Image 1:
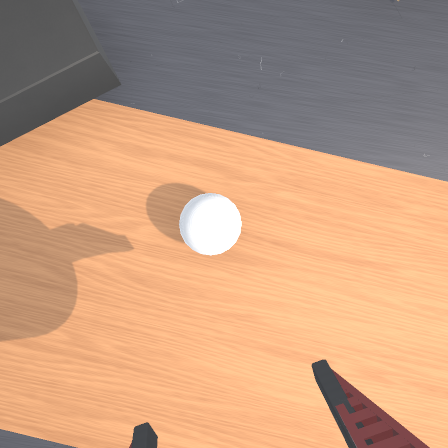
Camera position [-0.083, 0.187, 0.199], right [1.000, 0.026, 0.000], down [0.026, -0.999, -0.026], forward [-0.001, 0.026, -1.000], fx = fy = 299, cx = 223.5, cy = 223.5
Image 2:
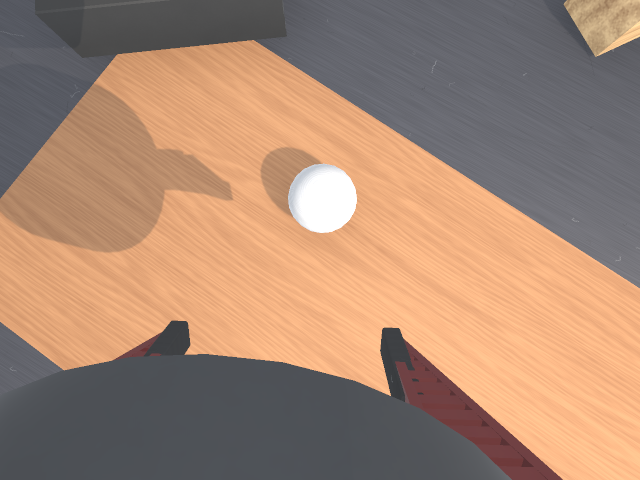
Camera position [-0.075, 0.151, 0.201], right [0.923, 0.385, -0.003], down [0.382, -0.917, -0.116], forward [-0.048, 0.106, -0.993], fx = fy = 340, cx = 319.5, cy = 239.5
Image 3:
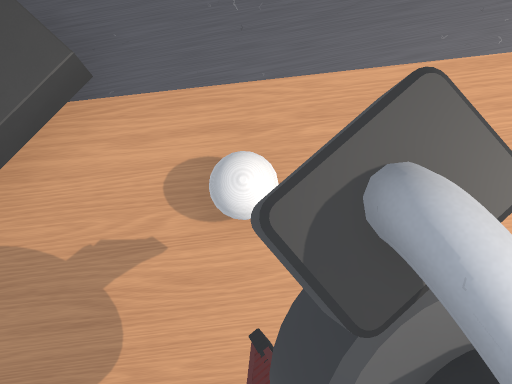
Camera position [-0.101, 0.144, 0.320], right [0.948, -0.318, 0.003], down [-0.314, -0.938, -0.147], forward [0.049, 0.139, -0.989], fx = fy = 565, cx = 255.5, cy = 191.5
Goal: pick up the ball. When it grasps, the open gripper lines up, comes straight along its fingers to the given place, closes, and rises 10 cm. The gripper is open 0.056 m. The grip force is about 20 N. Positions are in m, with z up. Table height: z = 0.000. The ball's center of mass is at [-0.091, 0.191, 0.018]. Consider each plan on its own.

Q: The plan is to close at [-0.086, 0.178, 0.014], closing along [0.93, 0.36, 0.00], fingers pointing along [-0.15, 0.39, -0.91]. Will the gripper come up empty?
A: Yes.

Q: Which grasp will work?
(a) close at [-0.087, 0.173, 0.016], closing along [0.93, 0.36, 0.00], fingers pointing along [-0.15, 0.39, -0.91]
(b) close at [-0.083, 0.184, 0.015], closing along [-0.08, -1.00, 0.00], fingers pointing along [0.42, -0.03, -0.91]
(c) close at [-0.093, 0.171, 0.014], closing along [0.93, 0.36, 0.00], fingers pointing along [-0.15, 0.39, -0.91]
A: (b)

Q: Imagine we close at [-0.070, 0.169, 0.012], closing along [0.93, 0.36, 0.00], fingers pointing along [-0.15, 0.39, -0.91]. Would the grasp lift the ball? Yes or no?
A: No

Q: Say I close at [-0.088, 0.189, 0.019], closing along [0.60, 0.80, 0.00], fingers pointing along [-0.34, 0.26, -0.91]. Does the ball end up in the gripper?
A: Yes.

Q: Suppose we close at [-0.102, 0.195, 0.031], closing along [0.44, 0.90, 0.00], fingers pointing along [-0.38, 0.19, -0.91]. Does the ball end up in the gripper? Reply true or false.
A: false

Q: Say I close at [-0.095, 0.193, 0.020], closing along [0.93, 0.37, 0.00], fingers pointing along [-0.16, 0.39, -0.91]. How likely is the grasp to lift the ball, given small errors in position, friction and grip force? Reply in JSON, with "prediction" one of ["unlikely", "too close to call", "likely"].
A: {"prediction": "likely"}

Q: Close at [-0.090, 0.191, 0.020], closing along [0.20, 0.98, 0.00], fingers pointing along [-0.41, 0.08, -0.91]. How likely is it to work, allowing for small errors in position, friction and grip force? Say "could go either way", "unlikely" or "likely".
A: likely
